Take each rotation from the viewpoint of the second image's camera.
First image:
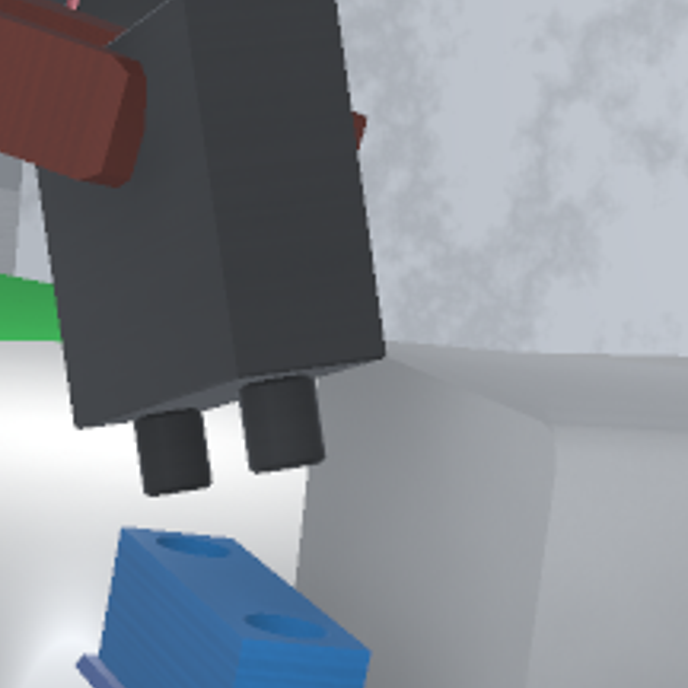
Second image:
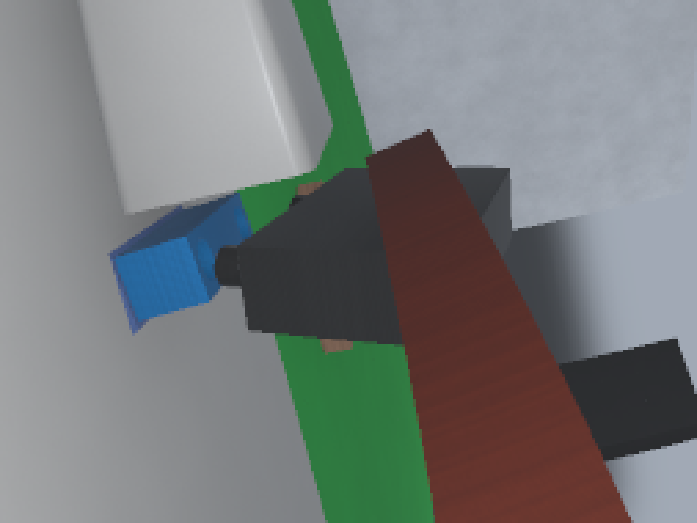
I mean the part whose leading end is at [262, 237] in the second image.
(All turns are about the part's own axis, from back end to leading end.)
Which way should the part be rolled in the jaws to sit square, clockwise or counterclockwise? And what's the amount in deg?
22.0° counterclockwise
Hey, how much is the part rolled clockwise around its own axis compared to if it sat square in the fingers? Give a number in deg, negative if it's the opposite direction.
22.0
